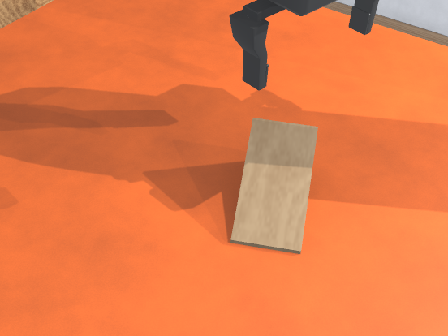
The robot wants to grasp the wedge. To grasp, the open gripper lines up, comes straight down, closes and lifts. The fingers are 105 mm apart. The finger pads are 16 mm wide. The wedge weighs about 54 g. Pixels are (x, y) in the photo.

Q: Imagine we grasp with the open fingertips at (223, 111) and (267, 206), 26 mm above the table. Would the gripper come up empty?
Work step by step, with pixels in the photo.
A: Way in: clear.
The fingers overlap it by 9 mm from their tips.
They meet a corner or a slope.
That's too steep for friction to hold.
Answer: Yes
